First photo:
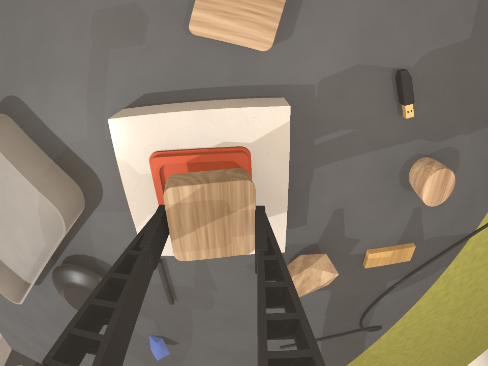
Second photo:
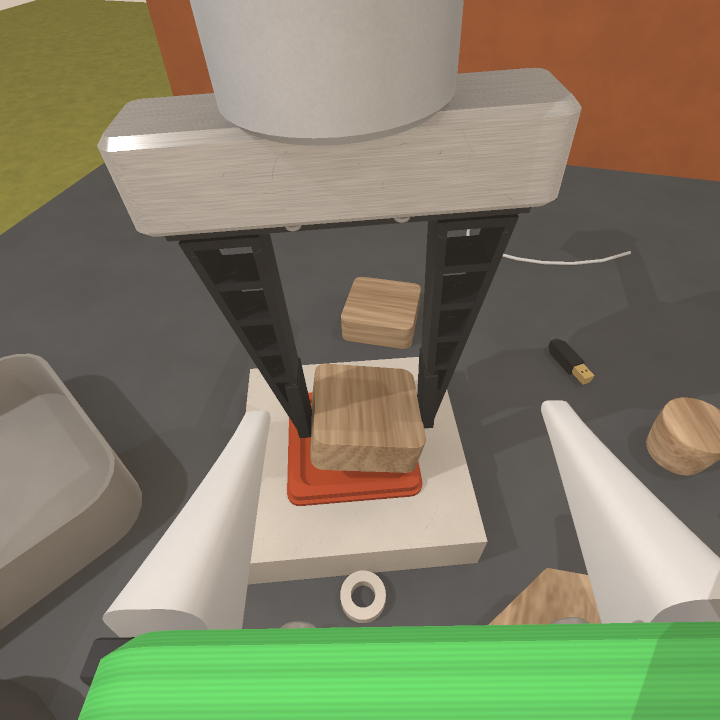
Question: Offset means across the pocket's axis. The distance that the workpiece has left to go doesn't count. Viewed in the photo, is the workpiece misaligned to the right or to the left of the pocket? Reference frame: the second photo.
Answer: Right
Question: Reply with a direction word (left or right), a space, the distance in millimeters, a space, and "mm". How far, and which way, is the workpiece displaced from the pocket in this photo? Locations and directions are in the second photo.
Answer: right 6.0 mm
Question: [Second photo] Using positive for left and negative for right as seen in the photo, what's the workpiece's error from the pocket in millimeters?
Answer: -6.0 mm
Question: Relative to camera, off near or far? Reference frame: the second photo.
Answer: Near
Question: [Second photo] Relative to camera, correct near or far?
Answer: Far
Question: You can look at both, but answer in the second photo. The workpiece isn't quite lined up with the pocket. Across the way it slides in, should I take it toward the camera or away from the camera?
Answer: away
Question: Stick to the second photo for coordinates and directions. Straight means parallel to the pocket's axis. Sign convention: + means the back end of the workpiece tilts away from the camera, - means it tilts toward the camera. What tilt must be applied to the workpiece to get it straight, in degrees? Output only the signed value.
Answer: -5
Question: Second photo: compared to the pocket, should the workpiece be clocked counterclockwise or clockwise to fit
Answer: counterclockwise
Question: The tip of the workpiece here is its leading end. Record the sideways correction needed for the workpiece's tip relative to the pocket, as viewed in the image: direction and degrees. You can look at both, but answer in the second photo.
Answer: Right, 10°
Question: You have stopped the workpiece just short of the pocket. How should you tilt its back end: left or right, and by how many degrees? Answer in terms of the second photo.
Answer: Left, 10°
